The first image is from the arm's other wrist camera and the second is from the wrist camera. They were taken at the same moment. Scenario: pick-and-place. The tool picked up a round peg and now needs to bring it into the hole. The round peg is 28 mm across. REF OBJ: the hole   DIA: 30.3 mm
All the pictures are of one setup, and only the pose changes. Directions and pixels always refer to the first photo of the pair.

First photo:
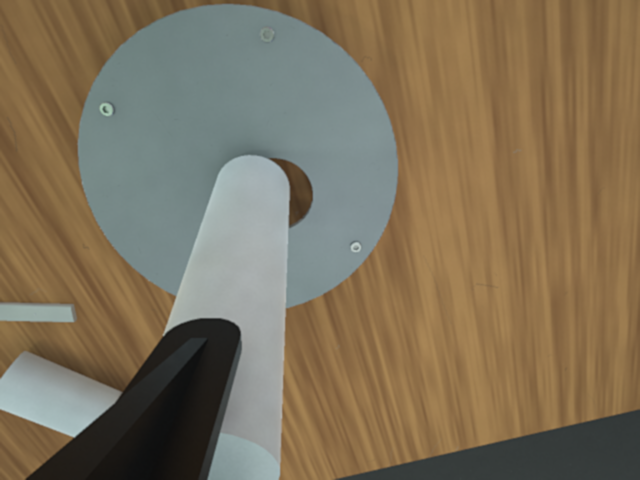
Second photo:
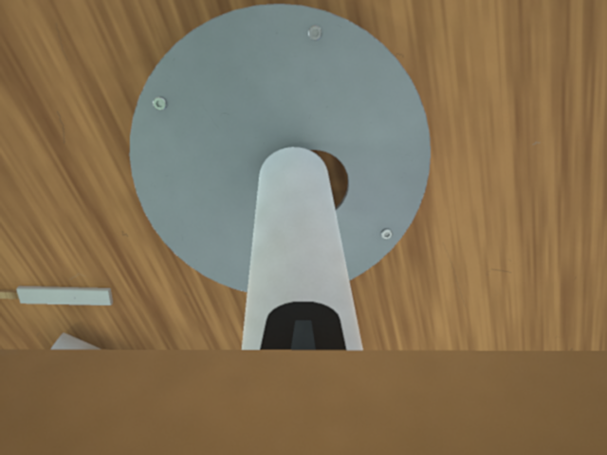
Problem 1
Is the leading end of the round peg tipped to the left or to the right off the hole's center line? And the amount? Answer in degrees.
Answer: 2.3 degrees left
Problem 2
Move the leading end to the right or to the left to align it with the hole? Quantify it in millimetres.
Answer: 8.8 mm right

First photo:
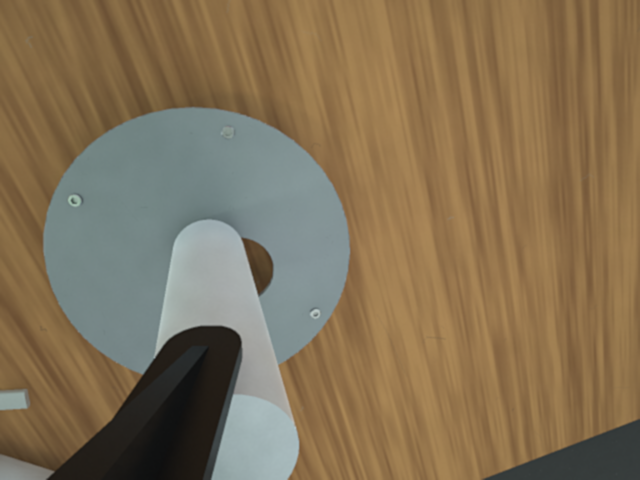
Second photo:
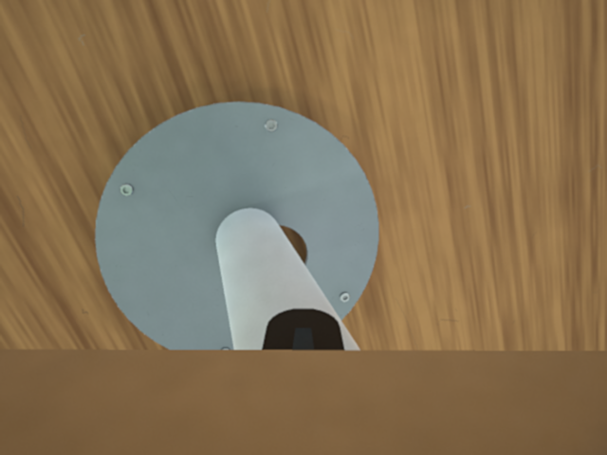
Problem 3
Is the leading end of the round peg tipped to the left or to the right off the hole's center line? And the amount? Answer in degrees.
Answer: 5.1 degrees left
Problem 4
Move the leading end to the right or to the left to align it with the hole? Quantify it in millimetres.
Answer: 12.5 mm right

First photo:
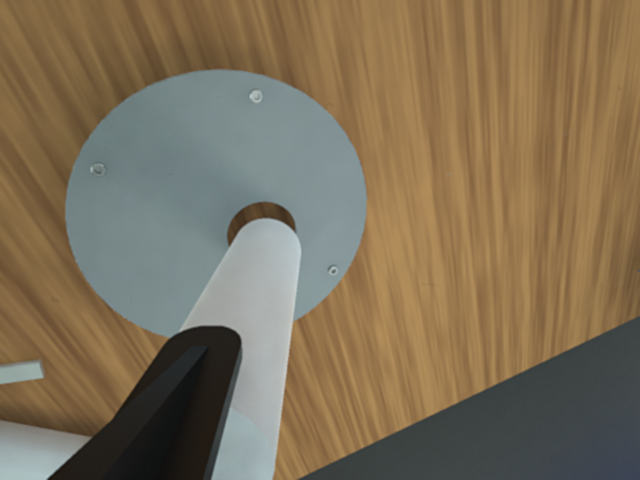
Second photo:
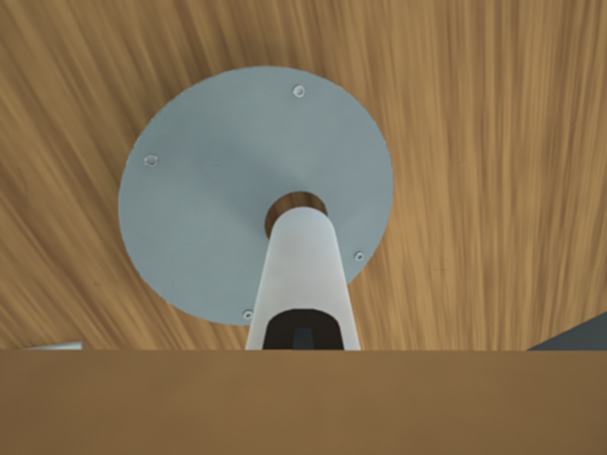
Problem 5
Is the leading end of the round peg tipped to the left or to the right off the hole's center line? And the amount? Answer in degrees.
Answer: 14.3 degrees right

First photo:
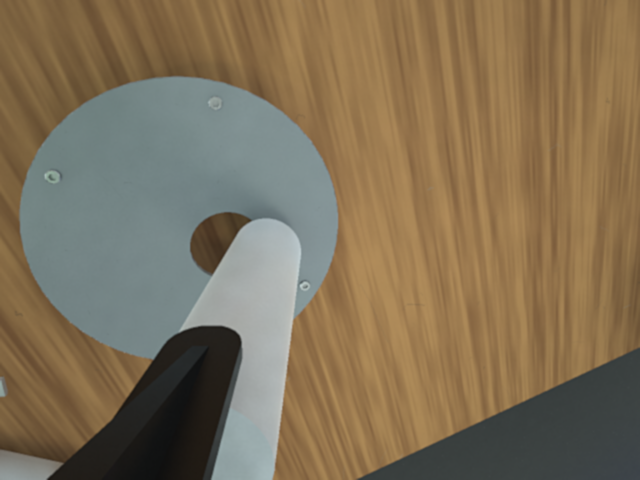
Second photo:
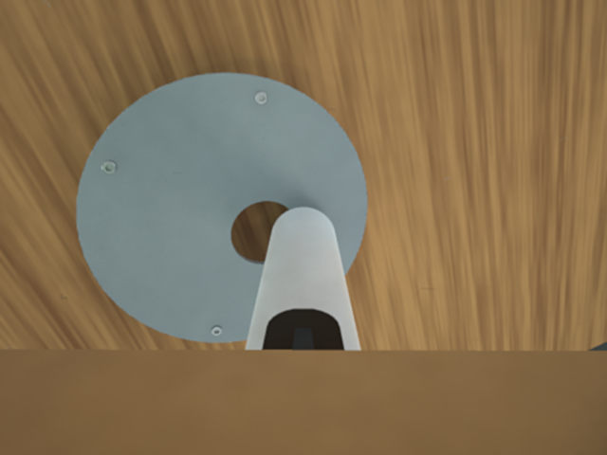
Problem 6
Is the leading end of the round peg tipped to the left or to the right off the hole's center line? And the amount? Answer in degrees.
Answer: 14.8 degrees right
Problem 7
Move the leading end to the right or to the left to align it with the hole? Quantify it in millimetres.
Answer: 15.1 mm left

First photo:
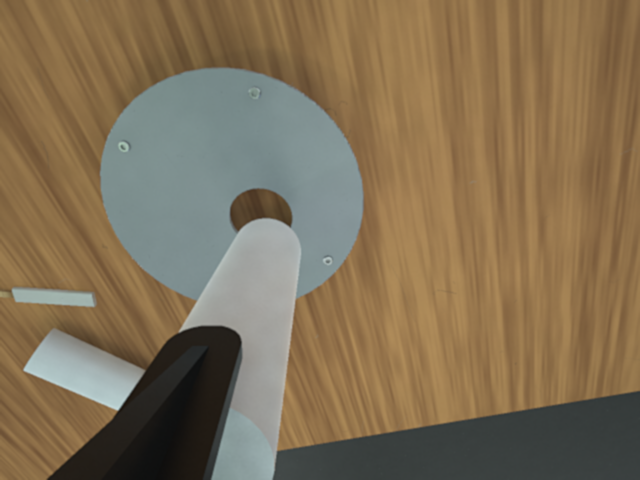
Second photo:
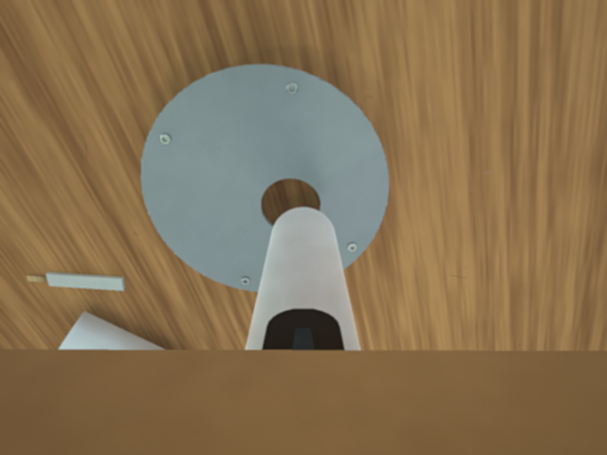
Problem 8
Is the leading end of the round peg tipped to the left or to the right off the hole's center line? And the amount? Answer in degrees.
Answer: 3.2 degrees right
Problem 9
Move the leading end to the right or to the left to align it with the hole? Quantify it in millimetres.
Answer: 6.0 mm left
